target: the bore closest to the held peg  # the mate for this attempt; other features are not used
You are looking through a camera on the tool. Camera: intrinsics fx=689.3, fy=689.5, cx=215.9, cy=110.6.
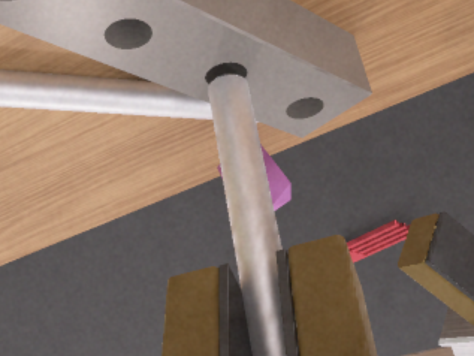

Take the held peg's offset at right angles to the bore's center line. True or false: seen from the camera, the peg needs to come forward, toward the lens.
True

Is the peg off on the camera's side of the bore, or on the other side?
the other side
